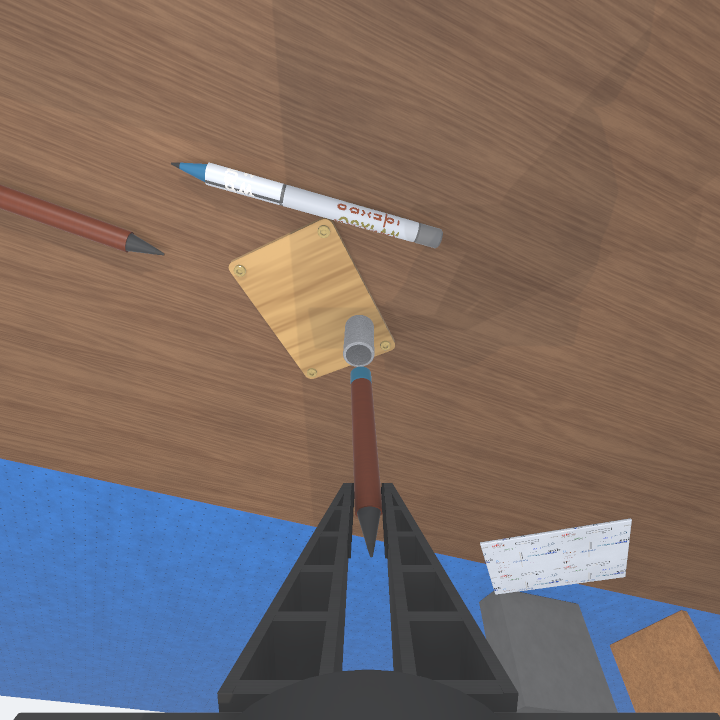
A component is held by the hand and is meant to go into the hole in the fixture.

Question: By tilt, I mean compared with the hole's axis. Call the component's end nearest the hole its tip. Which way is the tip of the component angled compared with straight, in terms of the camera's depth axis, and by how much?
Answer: Toward the camera, 4°
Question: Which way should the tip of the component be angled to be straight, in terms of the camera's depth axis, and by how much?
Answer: Away from the camera, 4°
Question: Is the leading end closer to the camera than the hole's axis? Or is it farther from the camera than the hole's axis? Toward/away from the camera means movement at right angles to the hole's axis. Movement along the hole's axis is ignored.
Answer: Farther
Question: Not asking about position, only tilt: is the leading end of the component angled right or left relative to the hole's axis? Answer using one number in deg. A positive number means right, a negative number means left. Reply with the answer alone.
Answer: -3
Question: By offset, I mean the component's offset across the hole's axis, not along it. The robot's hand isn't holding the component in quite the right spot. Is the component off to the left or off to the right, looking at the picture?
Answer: It's off to the right.
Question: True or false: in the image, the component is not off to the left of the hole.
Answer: True
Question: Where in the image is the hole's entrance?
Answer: (358, 355)
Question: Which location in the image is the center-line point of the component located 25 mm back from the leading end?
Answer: (362, 408)
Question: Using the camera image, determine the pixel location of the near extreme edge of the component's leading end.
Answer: (360, 366)
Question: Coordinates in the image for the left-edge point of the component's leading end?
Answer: (352, 372)
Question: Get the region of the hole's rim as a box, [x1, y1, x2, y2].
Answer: [345, 344, 371, 365]
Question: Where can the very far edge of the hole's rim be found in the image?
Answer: (358, 365)
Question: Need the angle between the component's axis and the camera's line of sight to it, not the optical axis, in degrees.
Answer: 43
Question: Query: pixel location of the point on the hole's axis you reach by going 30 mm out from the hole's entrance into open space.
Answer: (357, 393)
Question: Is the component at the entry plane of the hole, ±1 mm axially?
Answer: No
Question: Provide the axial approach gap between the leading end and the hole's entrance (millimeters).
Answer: 9
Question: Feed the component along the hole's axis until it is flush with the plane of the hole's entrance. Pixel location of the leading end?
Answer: (360, 361)
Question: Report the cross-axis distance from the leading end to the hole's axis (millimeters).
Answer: 4
